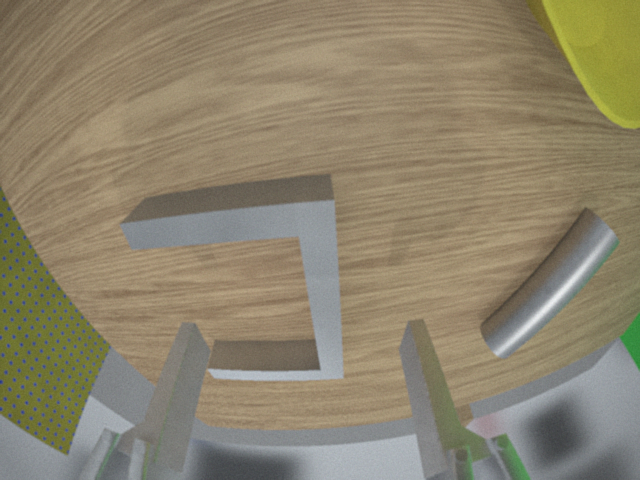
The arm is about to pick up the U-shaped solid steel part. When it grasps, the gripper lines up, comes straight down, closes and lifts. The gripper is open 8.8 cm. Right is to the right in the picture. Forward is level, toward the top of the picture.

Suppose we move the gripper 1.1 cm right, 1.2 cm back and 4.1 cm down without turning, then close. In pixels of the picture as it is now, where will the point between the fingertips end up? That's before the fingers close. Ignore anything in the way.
(323, 292)

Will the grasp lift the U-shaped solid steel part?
Yes
